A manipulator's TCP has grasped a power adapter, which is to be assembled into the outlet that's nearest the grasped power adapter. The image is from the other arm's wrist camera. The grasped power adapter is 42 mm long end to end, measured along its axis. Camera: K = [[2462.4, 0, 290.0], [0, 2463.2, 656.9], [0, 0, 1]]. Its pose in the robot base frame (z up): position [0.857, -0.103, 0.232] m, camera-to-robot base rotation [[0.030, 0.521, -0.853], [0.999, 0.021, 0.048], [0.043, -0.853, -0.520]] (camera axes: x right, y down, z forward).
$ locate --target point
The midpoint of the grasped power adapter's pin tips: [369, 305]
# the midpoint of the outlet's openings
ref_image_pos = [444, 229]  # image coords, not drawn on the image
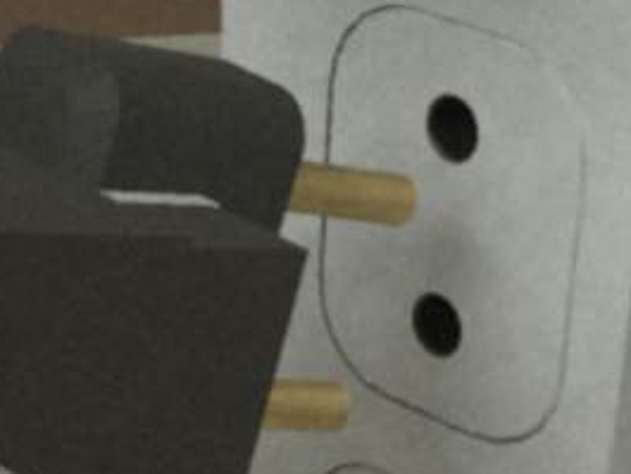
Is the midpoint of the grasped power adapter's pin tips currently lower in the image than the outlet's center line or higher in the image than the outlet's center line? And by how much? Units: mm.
lower, 4.0 mm
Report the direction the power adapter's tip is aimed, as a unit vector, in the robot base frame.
[-0.59, 0.75, -0.30]
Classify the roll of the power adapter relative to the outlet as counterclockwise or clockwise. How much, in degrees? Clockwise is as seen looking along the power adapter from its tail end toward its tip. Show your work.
Across its tip, its midline runs from [330, 429] to [410, 177]
Matched to the outlet, that would run from [333, 431] to [406, 175]
So it's rolled about 2° clockwise
Answer: clockwise, 2°
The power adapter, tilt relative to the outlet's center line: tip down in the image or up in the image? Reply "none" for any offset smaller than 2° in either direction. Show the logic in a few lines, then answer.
Tip at [369, 305]
10 mm back along its center line: [286, 297]
If it were straight, that would be at [288, 335]
The difference has a component of 36.4 px up in the image
At about 11.99 px/mm, that's 36.4 / 11.99 = 3.0 mm
Its tail end leans asin(3.0 / 10) = 17° that way, so its tip points down in the image
Answer: down
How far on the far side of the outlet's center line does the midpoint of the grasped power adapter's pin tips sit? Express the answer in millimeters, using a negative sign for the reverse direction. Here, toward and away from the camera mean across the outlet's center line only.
-3.1
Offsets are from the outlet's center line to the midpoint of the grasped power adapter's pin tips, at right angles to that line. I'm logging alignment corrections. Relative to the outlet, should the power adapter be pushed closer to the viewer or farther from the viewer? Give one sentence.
It should be pushed farther from the viewer.
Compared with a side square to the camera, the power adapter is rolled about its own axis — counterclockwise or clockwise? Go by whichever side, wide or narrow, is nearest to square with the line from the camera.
clockwise
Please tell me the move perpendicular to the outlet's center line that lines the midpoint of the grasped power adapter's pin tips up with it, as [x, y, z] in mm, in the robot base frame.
[-3.4, -3.3, 1.8]
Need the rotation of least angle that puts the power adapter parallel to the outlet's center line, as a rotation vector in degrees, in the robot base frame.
[13, 12, 5]
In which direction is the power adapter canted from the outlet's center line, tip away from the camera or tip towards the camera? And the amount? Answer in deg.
away, 5°
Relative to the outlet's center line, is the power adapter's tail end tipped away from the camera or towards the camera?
towards
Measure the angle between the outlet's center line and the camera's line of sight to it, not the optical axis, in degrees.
44°
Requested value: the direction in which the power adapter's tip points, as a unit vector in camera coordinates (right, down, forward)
[0.72, -0.04, 0.70]
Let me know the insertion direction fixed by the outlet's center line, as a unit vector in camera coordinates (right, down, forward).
[0.70, -0.35, 0.62]
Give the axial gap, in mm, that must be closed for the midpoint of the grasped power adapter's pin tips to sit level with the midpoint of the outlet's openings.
15.0 mm
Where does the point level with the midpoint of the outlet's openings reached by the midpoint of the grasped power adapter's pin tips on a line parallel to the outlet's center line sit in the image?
[481, 263]
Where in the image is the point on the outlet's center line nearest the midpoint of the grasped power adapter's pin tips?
[331, 269]
